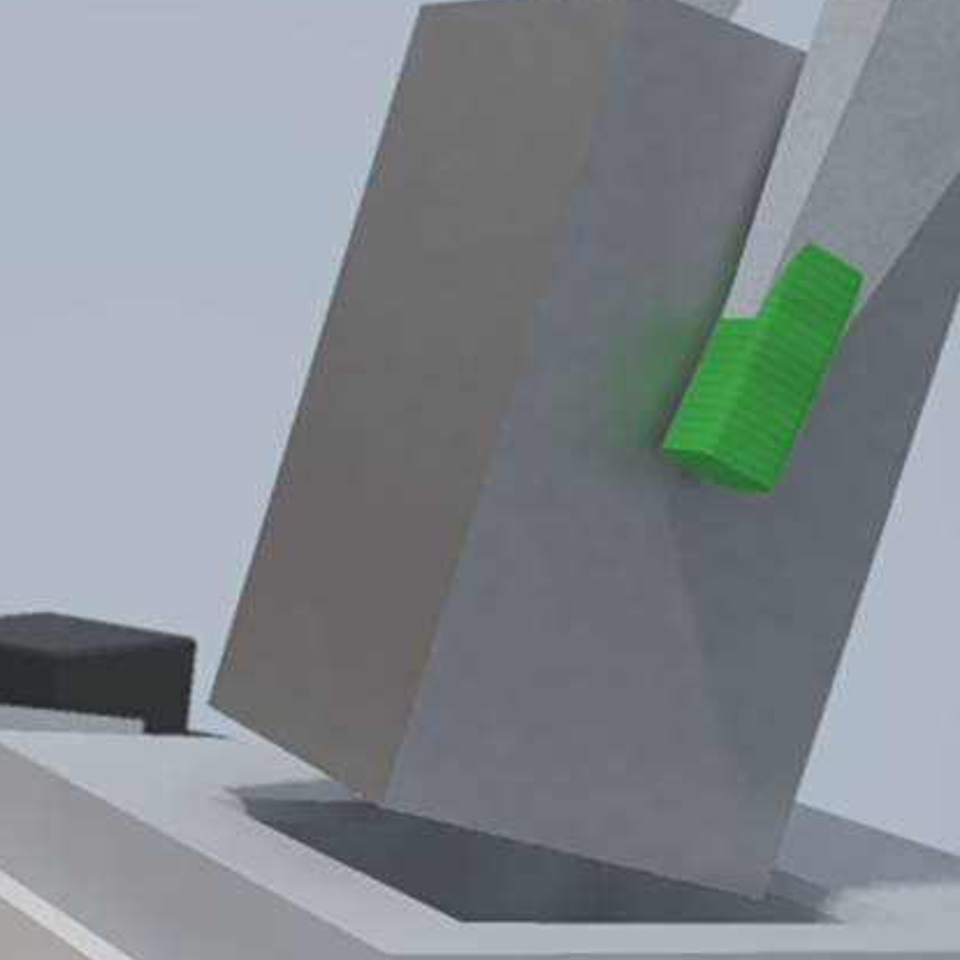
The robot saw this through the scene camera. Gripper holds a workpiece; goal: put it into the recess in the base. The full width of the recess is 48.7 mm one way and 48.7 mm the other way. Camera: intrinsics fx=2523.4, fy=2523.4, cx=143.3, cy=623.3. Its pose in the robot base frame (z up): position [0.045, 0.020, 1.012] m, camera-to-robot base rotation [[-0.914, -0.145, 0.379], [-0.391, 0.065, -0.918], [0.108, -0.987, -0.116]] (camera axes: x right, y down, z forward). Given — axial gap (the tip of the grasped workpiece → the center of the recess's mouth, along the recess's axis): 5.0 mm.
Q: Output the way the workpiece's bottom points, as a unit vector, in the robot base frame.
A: [0.16, 0.10, -0.98]
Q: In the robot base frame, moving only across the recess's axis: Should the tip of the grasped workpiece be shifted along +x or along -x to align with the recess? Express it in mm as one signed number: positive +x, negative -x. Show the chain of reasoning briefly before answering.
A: Move right ≈ 8.5 mm, along [-0.97, -0.24, 0.00]
Move farther from the camera ≈ -0.6 mm, along [0.24, -0.97, 0.00]
x: 8.5 × -0.97 + -0.6 × 0.24 = -8.4 mm
So: -8.4
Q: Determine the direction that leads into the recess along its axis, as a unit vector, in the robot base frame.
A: [0.00, 0.00, -1.00]
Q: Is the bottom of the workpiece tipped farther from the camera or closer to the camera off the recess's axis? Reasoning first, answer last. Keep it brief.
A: If it were straight, the workpiece would be seen about 80° from end-on
It's seen about 84° from end-on
Its tail end leans 84 - 80 = 4° farther from the camera, so its bottom points closer to the camera
So: closer
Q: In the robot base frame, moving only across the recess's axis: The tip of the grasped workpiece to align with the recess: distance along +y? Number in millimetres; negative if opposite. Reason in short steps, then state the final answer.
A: Move right ≈ 8.5 mm, along [-0.97, -0.24, 0.00]
Move farther from the camera ≈ -0.6 mm, along [0.24, -0.97, 0.00]
y: 8.5 × -0.24 + -0.6 × -0.97 = -1.5 mm
So: -1.5
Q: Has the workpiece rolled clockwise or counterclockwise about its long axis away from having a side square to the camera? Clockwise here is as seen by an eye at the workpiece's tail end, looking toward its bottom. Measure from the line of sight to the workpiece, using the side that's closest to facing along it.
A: counterclockwise
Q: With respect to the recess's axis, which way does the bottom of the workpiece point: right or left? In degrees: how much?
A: left, 10°
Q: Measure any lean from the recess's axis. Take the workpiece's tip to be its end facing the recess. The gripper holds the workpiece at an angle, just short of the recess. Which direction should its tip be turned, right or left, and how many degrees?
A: Right, 10 degrees
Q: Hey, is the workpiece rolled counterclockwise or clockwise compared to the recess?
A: clockwise
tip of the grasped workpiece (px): (472, 798)
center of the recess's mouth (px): (548, 857)
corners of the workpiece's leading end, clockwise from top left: (206, 705), (544, 790), (762, 900), (381, 807)
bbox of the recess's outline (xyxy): [234, 802, 891, 918]
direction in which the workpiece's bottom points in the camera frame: [-0.29, 0.95, 0.08]
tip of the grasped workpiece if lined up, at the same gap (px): (554, 810)
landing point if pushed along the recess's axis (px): (466, 845)
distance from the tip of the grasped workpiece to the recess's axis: 8.5 mm
